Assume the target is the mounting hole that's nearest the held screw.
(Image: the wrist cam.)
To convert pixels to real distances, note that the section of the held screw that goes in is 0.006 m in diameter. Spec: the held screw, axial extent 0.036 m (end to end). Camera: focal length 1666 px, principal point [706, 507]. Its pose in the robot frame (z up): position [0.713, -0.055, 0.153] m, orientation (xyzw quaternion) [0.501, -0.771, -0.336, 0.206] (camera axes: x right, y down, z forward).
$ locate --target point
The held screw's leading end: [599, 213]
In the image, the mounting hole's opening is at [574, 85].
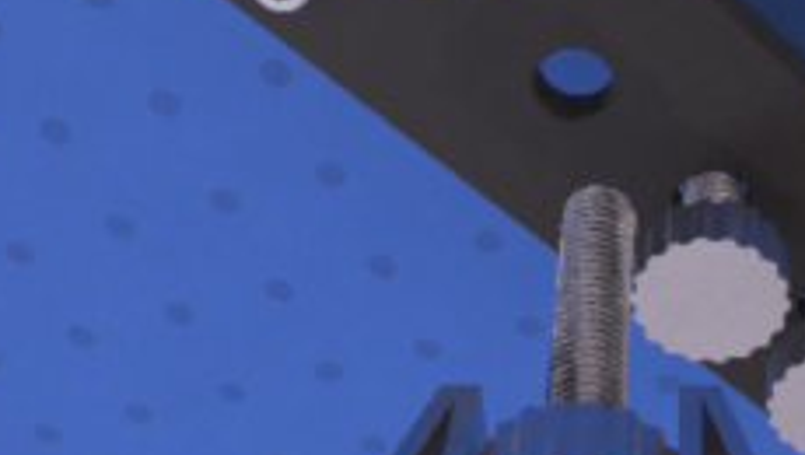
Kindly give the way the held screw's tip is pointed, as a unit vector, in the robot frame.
[0.00, 0.02, -1.00]

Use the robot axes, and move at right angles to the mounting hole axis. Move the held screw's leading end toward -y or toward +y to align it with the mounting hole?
+y

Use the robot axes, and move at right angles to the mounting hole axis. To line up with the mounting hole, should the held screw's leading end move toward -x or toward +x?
+x

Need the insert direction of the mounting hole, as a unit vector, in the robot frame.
[0.00, 0.00, -1.00]

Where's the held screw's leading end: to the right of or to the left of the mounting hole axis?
right

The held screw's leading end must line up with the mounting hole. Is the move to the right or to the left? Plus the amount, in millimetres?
3 mm left

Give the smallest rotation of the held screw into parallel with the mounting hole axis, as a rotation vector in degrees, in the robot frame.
[-1, 0, 0]

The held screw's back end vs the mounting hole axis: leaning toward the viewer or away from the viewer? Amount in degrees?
0°
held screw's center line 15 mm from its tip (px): [590, 331]
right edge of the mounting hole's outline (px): [613, 91]
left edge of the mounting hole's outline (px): [534, 80]
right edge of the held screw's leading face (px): [634, 217]
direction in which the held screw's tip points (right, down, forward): [0.00, -0.72, 0.69]
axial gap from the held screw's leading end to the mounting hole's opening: 19 mm
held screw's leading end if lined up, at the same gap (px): [557, 211]
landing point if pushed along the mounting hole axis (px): [612, 88]
